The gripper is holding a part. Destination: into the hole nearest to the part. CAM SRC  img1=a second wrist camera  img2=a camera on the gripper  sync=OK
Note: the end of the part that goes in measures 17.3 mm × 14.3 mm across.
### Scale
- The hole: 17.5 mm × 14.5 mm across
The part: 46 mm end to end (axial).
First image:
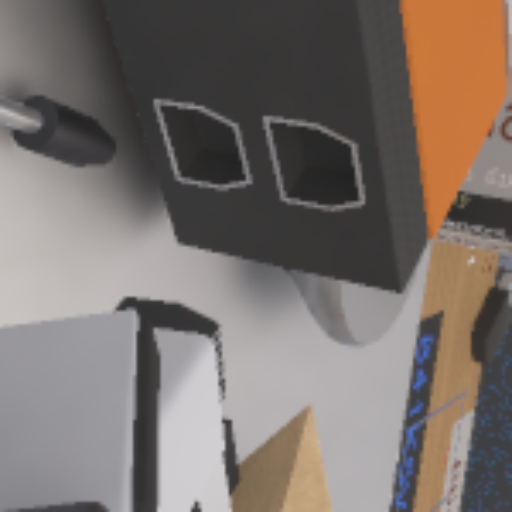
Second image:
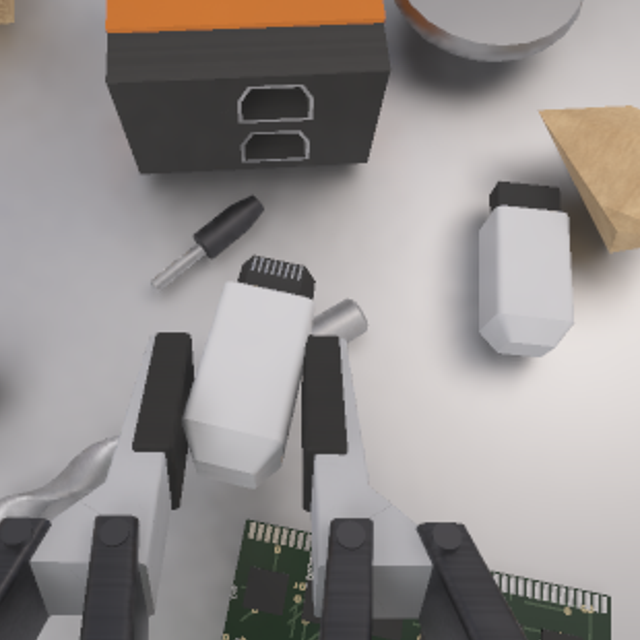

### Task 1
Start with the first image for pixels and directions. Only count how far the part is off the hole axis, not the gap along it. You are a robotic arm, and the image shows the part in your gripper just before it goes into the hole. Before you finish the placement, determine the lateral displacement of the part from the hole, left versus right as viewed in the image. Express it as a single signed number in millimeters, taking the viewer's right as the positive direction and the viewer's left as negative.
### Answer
-3 mm
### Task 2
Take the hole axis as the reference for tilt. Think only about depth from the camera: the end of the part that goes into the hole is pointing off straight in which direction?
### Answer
Away from the camera
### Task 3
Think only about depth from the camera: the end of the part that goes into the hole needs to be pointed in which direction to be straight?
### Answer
Toward the camera
